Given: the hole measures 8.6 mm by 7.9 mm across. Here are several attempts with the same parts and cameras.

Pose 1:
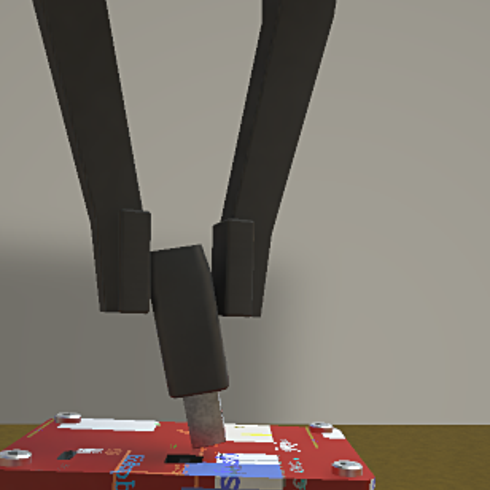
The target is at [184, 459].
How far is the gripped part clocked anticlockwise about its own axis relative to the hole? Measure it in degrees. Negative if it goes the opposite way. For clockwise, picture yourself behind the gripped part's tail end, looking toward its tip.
1
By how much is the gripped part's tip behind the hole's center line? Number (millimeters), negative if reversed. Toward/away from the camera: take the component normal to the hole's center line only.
3.8
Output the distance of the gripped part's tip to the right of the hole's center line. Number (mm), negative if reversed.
5.3
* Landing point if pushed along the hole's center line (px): [209, 455]

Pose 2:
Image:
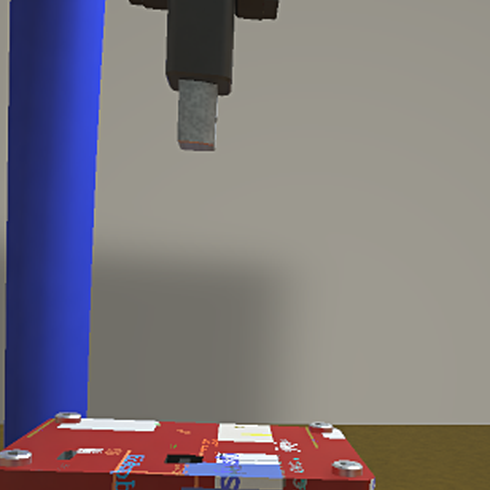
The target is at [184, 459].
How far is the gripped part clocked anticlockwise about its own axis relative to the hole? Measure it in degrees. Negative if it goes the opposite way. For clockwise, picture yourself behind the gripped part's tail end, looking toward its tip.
0
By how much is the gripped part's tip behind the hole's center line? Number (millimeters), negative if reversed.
0.0
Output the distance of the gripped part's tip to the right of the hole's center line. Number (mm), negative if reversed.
0.0
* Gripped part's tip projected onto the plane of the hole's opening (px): [184, 459]

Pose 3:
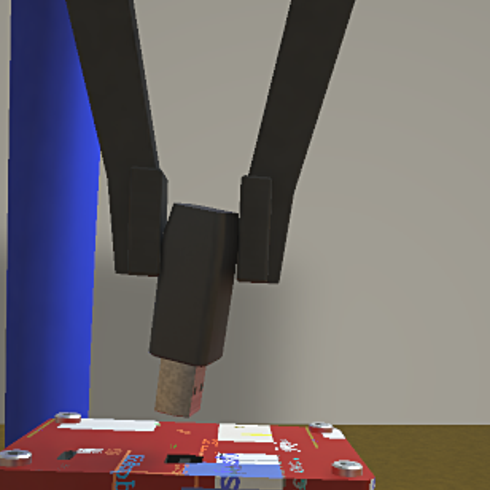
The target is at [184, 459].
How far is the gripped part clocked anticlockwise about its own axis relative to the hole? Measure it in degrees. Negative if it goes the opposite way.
-19
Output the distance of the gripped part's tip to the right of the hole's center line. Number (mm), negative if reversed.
-1.6
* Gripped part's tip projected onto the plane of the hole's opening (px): [176, 458]

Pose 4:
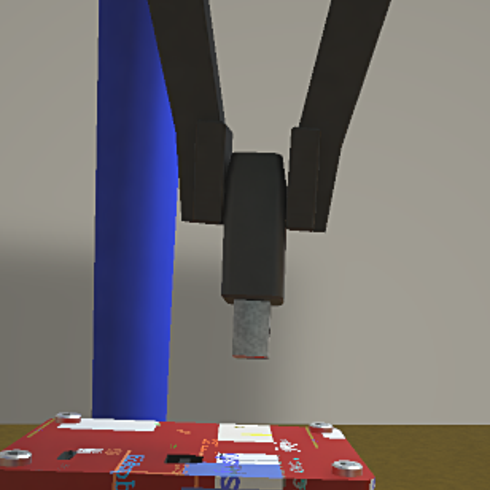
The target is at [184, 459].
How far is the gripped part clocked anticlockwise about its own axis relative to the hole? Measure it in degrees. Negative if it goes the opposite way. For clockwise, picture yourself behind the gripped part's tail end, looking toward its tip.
-7
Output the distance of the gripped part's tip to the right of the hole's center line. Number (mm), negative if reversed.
13.1
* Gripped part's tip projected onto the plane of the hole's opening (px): [246, 461]

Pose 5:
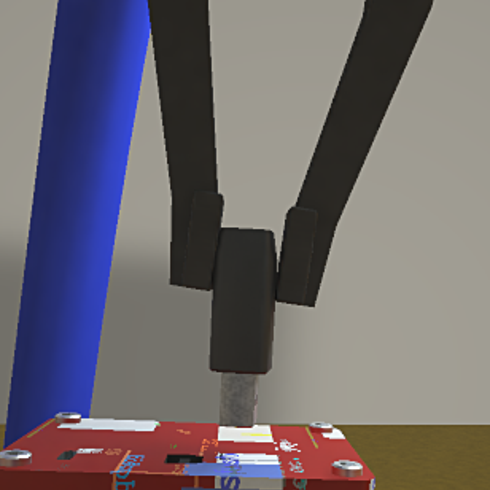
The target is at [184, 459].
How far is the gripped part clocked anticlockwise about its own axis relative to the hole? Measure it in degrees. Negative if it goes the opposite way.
-8
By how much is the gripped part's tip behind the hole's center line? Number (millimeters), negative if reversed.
4.9
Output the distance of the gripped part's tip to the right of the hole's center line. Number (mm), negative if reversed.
11.3
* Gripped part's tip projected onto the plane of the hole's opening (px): [236, 455]

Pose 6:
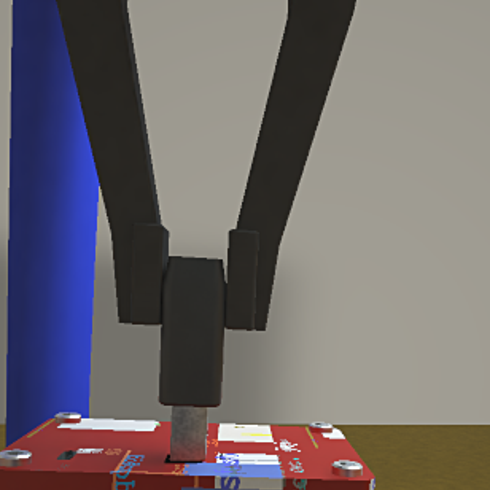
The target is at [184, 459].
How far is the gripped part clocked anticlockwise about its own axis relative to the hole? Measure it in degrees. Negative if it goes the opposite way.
0
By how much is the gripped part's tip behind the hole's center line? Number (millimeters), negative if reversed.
0.9
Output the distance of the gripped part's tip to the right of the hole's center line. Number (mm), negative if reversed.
0.9
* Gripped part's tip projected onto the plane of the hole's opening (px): [188, 458]

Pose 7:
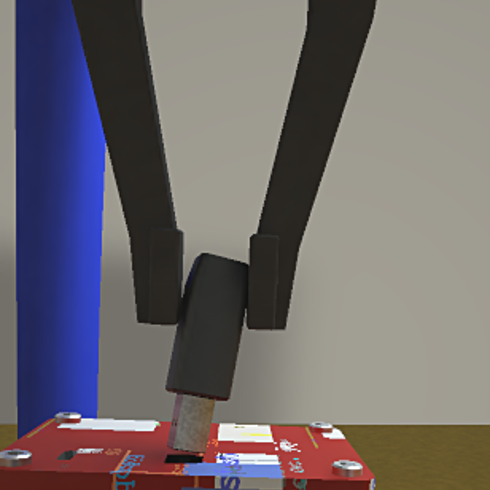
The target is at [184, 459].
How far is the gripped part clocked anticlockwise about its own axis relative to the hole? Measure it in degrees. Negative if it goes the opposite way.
14
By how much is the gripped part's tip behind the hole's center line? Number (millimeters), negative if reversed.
2.4
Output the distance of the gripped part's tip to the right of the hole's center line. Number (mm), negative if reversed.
0.4
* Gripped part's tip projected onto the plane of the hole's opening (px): [186, 456]

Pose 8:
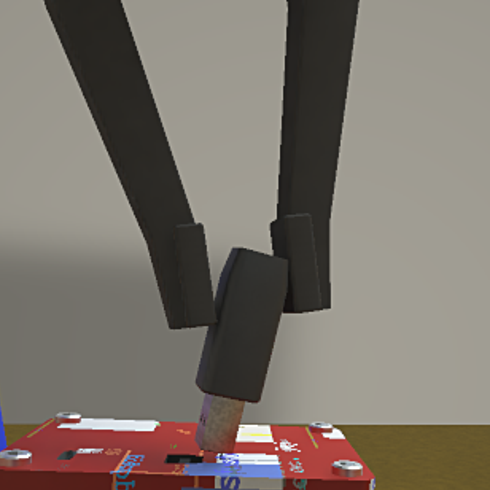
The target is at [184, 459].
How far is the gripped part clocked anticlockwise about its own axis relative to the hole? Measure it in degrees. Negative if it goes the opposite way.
12
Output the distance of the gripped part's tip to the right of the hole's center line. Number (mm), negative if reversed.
6.1
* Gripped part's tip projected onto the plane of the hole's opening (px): [213, 460]
